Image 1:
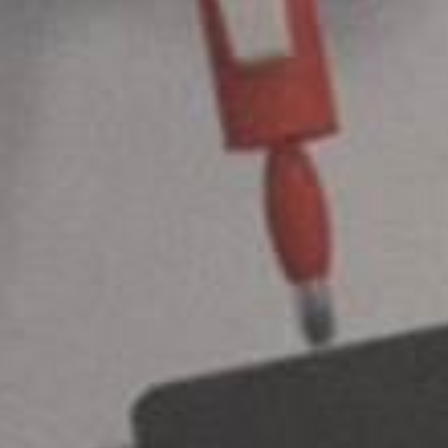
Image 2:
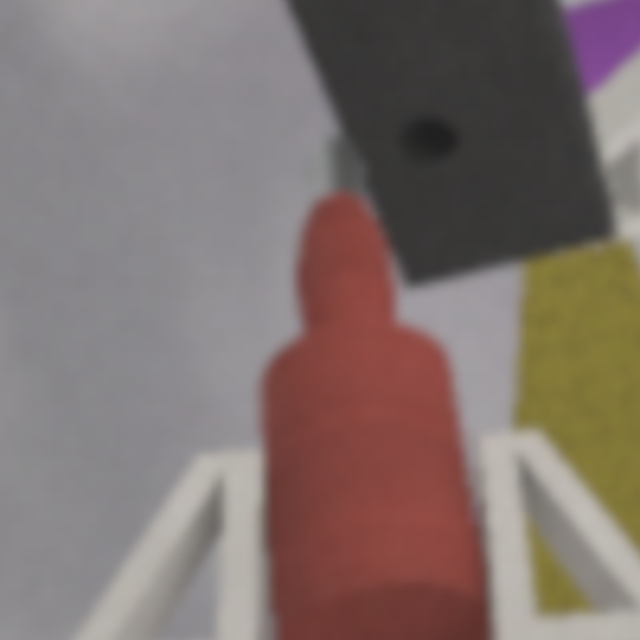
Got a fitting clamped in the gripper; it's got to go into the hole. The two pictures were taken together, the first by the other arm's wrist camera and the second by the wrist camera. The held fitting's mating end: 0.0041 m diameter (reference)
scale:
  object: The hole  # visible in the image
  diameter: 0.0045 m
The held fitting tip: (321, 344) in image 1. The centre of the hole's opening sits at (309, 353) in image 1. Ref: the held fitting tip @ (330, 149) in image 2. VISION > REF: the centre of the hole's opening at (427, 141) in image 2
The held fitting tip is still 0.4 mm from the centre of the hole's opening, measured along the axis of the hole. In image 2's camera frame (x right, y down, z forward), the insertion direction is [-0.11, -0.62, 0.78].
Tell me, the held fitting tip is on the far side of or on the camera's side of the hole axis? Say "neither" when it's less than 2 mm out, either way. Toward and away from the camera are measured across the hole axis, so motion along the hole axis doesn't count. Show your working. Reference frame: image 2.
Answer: Image 2: leading end at (330, 149), hole at (427, 141)
Image 1: leading end at (321, 344), hole at (309, 353)
Let g be the gap along the axis, d the offset away from image 2's camera, and s the offset to the right in image 2
s ≈ -7.1 mm
In image 2 it looks -0.2 mm out along the axis: 0.69 g + 0.73 d + 0.03 s = -0.2
In image 1 it looks 0.7 mm out along the axis: 1.0 g + 0.01 d - 0.04 s = 0.7
Solving: g = 0.4 mm, d = -0.4 mm
Answer: neither
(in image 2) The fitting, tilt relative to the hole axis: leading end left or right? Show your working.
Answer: Leading end at (330, 149)
30 mm back along its center line: (368, 497)
If it were straight, that would be at (343, 500)
The difference has a component of 25.4 px right
At about 17.06 px/mm, that's 25.4 / 17.06 = 1.5 mm
Its back end leans asin(1.5 / 30) = 3° that way, so its leading end points left
Answer: Left
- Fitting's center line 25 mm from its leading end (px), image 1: (277, 109)
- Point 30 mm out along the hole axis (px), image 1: (257, 55)
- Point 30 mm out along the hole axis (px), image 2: (463, 486)
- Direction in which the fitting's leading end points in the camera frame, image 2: [-0.16, -0.62, 0.77]
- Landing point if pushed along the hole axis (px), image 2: (329, 145)
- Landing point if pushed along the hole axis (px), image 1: (321, 348)
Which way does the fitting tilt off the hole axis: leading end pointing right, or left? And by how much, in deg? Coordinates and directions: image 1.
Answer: Right, 1 deg
